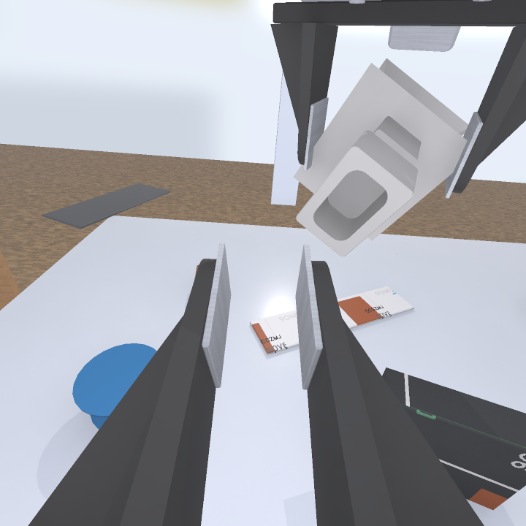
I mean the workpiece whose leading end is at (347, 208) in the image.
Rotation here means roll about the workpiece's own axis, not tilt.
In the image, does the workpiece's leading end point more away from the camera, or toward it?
Toward
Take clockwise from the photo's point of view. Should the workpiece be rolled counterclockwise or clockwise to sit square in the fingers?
Counterclockwise
